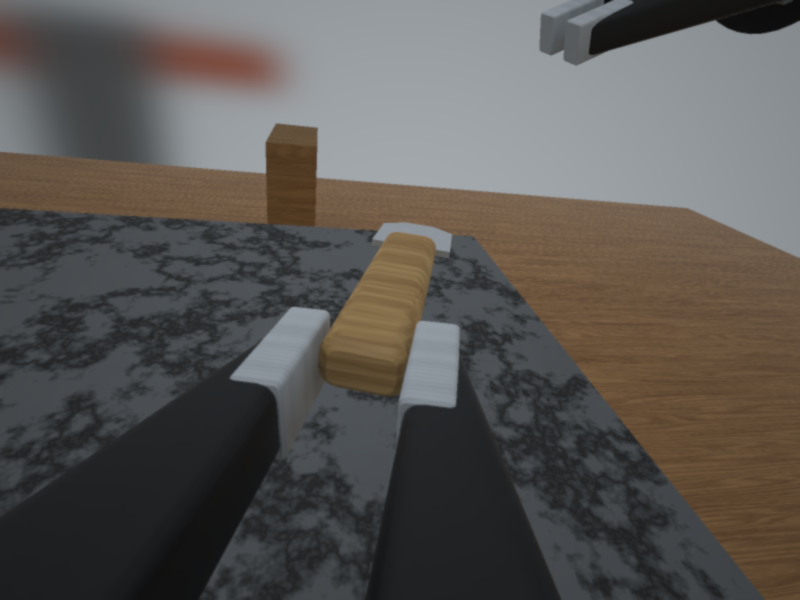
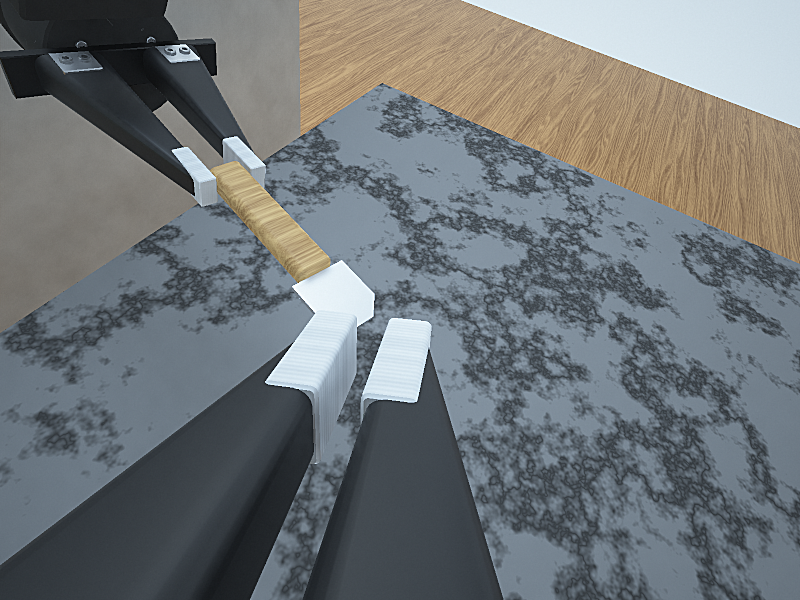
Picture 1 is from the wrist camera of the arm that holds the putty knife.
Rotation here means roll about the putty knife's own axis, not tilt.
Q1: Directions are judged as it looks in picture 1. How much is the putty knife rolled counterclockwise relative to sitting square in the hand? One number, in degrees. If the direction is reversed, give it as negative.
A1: -4
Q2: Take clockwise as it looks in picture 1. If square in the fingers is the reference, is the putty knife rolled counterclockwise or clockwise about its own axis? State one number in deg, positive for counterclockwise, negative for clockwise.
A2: -4
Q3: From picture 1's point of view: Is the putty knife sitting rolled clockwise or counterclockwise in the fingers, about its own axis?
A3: Clockwise
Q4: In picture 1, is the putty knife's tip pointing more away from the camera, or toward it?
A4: Away
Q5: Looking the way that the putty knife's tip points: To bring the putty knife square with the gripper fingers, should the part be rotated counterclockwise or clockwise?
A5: Counterclockwise
